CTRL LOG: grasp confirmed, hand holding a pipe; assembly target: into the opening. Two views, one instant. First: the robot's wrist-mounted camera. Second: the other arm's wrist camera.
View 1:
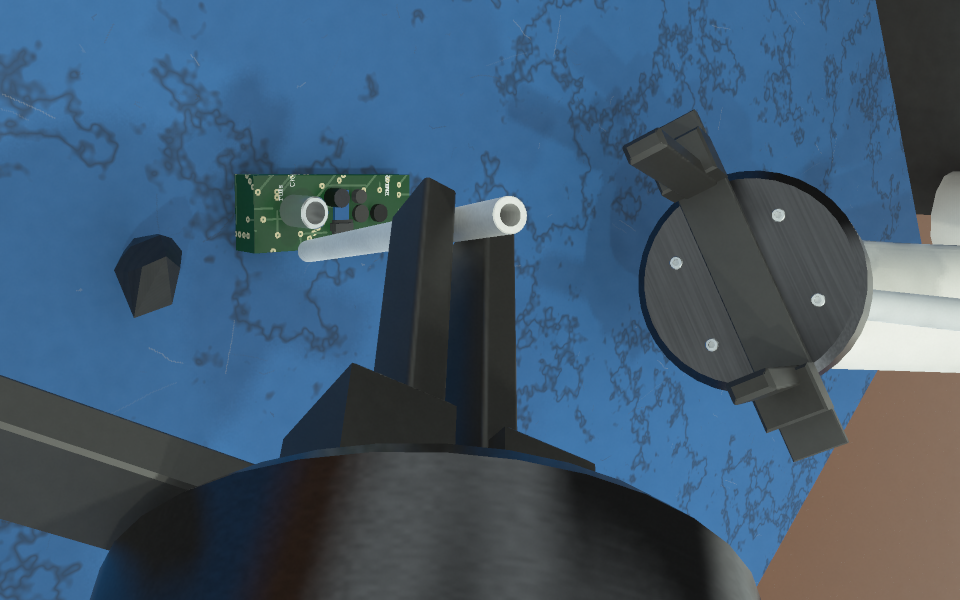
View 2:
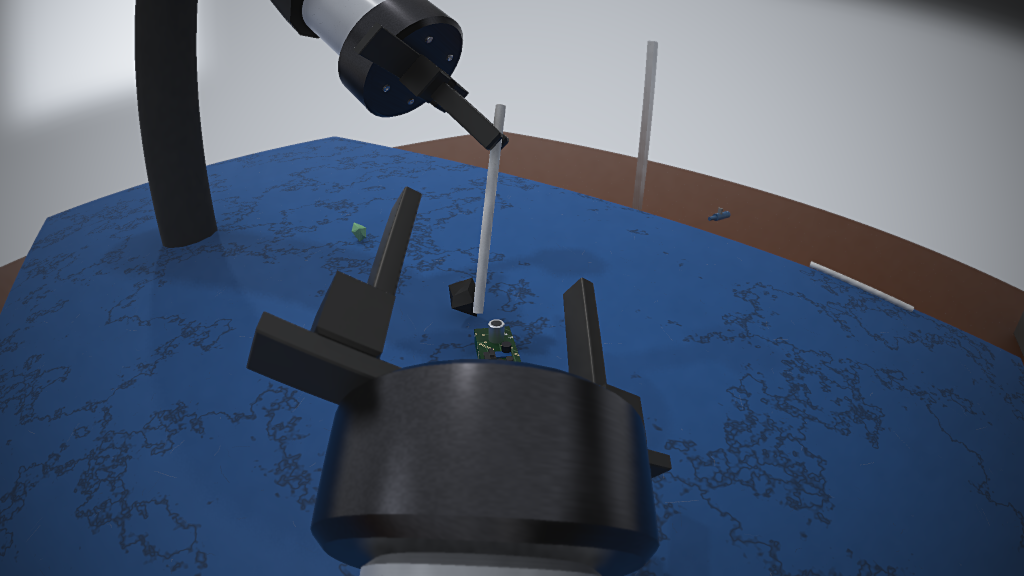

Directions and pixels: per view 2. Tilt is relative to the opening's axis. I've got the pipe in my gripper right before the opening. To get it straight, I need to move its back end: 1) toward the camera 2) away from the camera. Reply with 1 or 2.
1

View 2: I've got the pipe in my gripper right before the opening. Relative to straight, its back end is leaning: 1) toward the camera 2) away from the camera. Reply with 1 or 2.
2

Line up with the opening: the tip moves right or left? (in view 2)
right

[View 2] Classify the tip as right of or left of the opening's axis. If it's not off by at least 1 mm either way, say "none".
left

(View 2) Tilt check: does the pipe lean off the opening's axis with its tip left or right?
left

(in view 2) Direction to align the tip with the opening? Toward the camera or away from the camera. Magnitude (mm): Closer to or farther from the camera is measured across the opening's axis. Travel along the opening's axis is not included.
4.5 mm toward

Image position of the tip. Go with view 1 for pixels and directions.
(308, 251)

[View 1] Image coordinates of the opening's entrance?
(315, 212)

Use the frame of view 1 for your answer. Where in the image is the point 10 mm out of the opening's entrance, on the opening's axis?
(335, 214)

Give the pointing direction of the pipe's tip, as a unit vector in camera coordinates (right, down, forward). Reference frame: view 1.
[-0.43, 0.00, 0.90]

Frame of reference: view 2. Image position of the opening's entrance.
(496, 323)

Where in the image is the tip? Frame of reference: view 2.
(477, 312)

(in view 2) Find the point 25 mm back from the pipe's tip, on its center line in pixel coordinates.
(482, 272)

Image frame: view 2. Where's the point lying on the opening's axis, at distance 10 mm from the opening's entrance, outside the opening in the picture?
(496, 309)

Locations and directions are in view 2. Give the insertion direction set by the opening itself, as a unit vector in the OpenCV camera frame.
[-0.02, 0.88, 0.47]

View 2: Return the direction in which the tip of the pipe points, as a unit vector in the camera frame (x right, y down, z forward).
[-0.11, 0.98, 0.14]

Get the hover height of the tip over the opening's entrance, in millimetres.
5.0

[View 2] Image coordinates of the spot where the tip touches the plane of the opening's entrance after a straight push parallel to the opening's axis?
(478, 319)

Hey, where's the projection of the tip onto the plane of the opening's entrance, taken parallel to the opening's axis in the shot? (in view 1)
(298, 249)

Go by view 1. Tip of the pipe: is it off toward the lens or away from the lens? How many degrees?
Away from the lens, 20°

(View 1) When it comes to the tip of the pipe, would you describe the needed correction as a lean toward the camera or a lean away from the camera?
Toward
